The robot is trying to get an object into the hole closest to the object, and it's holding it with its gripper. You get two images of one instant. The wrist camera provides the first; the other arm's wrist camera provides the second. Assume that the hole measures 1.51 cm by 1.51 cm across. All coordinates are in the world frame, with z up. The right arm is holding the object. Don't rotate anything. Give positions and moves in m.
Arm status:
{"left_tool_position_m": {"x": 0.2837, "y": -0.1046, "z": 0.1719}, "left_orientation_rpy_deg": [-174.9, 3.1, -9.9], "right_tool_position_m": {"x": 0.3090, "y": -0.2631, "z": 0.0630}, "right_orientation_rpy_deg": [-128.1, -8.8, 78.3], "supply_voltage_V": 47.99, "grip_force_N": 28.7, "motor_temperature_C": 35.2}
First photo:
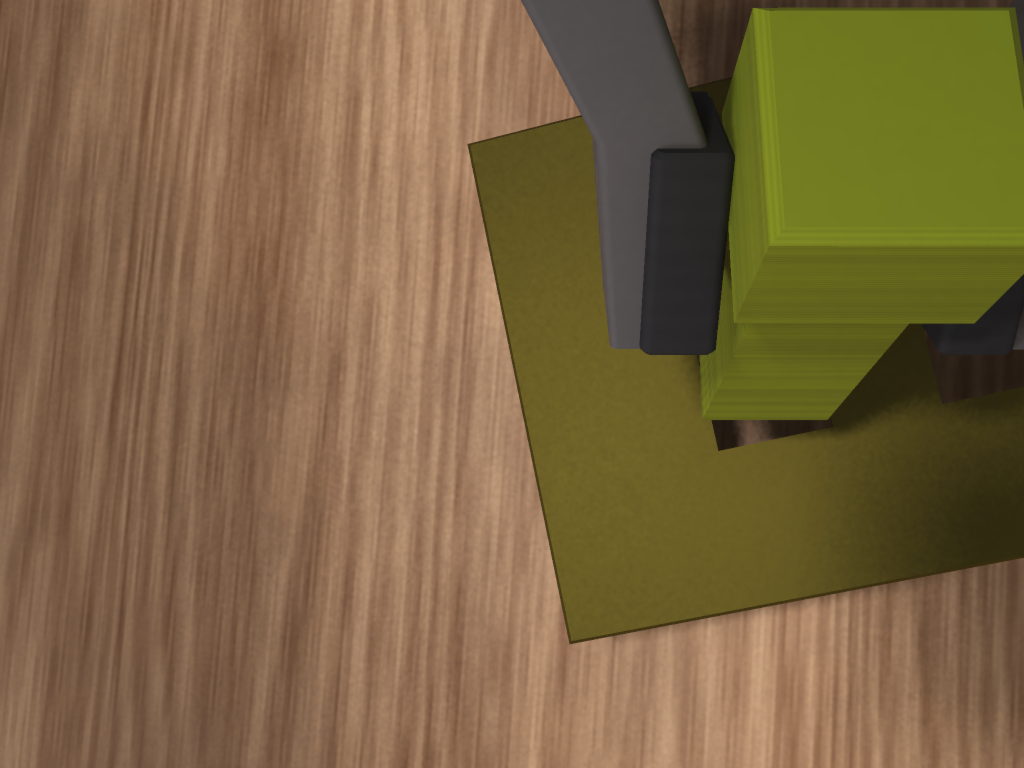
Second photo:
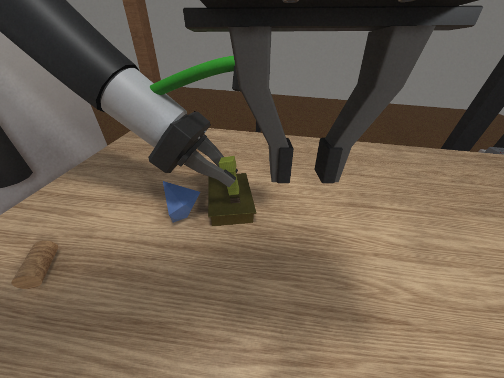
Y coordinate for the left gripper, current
-0.1046 m
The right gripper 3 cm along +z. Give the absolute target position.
{"x": 0.3090, "y": -0.2631, "z": 0.0930}
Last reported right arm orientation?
[-128.1, -8.8, 78.3]
